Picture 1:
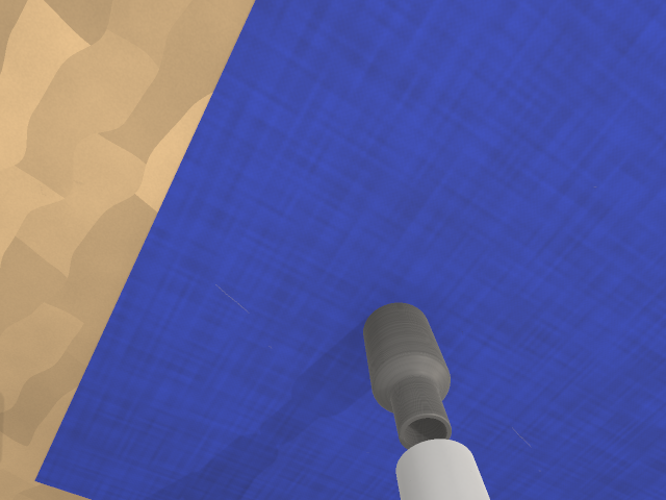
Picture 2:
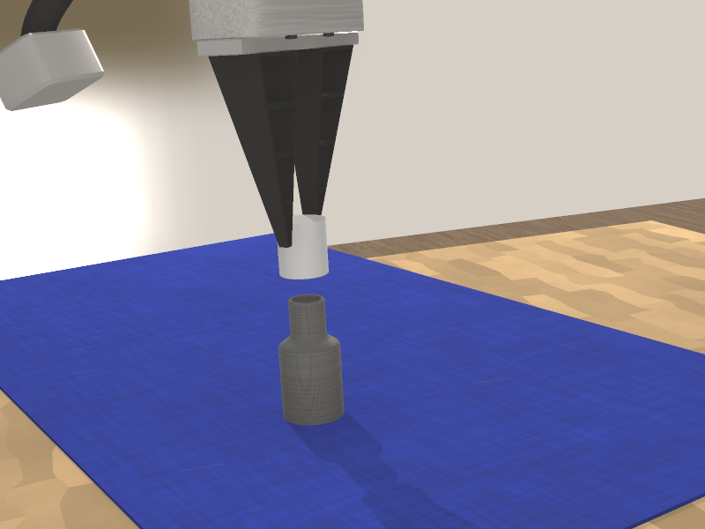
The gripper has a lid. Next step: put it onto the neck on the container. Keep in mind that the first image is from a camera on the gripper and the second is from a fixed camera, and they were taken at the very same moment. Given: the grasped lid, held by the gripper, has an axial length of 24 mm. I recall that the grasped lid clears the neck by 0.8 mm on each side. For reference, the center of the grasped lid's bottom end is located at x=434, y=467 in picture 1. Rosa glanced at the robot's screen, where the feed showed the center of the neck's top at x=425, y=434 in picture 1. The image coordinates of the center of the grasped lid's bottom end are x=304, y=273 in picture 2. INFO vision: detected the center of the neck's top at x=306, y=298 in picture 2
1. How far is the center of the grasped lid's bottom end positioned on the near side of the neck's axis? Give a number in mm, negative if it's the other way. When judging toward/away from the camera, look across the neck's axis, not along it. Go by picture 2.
-0.1
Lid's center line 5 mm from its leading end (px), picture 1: x=439, y=483
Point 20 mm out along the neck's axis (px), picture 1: x=443, y=496
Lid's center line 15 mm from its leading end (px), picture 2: x=302, y=240
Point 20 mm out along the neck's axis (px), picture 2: x=303, y=254
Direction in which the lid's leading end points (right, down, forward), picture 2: [0.05, 0.97, 0.23]
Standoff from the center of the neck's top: 11.5 mm
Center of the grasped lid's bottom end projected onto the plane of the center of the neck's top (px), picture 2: x=305, y=298
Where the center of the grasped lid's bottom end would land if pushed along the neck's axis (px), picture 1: x=425, y=433
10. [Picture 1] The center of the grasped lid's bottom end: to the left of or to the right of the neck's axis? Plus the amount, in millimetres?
0.1 mm right
